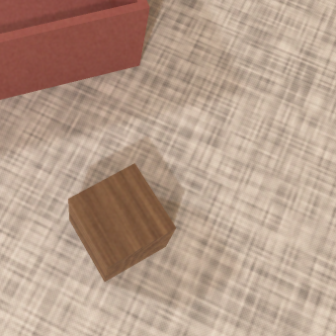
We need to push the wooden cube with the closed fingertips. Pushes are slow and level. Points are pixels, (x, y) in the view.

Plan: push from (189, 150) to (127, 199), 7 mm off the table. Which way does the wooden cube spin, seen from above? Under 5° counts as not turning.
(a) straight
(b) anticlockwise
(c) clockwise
b
